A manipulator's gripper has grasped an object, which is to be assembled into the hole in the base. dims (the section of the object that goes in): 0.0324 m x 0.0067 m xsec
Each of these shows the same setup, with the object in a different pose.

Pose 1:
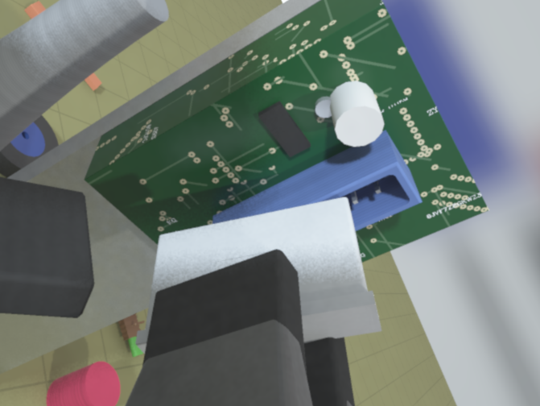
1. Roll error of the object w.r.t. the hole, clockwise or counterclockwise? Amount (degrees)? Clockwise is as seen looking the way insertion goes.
17° clockwise
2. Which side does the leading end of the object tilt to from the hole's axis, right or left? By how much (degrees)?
0°

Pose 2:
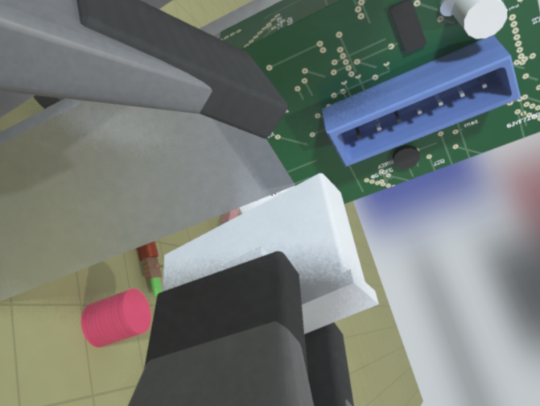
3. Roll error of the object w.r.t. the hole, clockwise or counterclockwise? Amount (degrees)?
8° counterclockwise
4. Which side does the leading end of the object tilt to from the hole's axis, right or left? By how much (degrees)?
3° left

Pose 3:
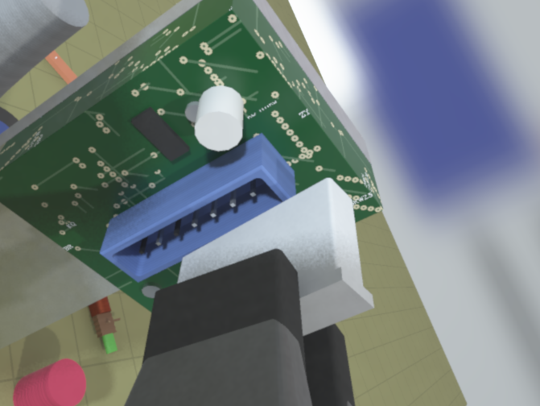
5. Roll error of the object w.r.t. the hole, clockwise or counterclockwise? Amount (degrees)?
5° counterclockwise
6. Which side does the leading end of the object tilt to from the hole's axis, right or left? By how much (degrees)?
3° right

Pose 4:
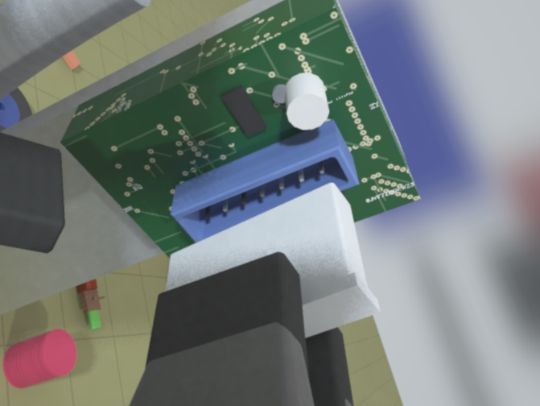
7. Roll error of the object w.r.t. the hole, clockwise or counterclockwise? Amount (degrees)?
5° counterclockwise
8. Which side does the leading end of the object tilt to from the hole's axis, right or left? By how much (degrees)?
1° left

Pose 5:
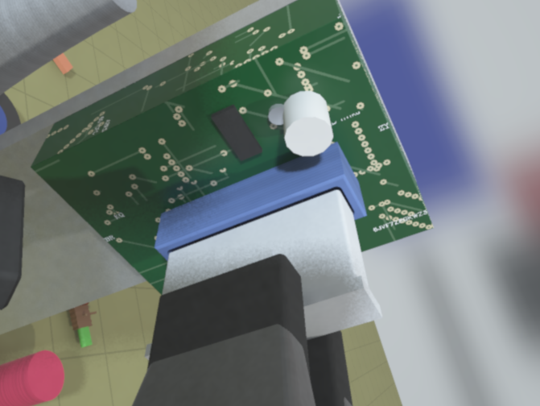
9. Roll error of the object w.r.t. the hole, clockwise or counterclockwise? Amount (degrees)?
0°
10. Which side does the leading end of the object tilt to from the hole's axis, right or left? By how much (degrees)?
0°

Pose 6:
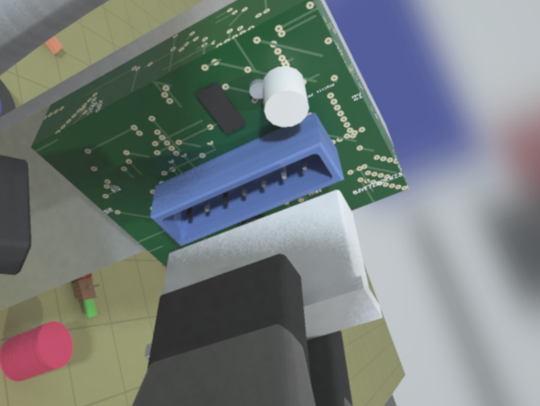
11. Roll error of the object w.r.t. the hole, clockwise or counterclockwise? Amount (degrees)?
2° clockwise
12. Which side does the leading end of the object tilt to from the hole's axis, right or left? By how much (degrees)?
2° right

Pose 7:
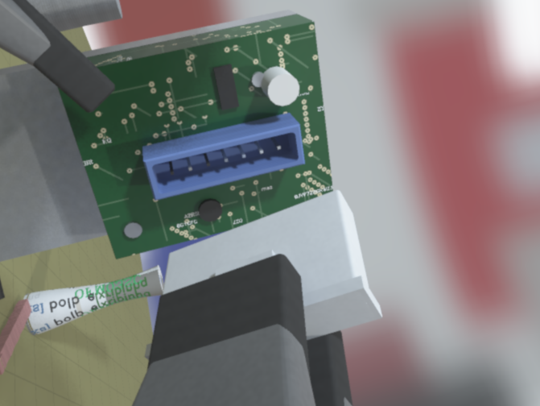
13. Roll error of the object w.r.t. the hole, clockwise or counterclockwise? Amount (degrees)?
20° counterclockwise
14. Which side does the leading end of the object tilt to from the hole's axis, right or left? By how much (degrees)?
16° right
